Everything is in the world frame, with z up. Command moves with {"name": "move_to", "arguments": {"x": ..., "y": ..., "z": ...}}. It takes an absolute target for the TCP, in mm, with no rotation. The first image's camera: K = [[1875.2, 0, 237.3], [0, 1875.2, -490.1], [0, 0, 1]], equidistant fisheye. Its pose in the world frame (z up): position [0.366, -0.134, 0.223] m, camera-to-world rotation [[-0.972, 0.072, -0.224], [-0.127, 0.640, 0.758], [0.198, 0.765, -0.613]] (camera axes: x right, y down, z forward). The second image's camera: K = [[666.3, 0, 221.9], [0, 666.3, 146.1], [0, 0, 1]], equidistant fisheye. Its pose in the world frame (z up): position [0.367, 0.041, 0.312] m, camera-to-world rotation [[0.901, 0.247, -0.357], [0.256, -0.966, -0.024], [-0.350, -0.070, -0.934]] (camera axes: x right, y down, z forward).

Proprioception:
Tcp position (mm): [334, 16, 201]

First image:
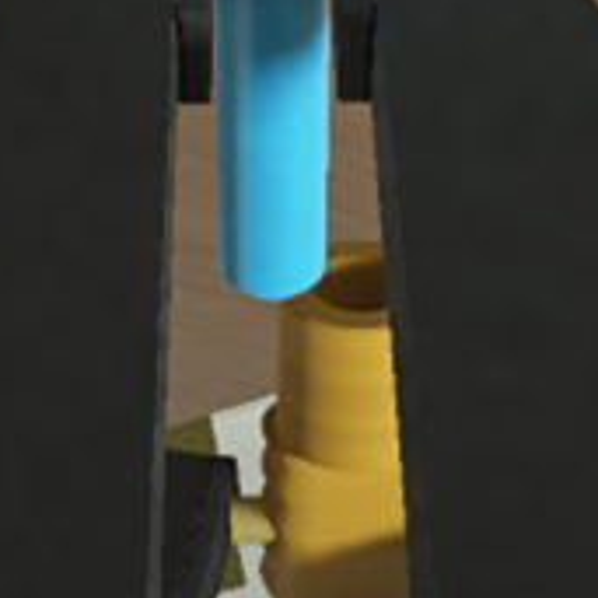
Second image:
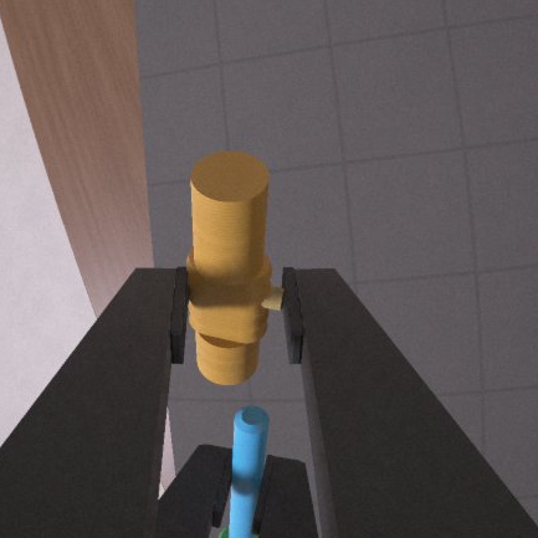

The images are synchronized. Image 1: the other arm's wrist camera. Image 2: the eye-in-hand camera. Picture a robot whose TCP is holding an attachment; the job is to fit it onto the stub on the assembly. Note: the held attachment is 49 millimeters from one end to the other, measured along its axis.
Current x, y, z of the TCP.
[334, 16, 201]

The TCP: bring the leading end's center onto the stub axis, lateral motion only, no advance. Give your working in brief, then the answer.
Now at [334, 16, 201]
Move by [8, -3, 5]
x: 334 + 8 = 342
y: 16 - 3 = 13
z: 201 + 5 = 206
Answer: {"name": "move_to", "arguments": {"x": 342, "y": 13, "z": 206}}
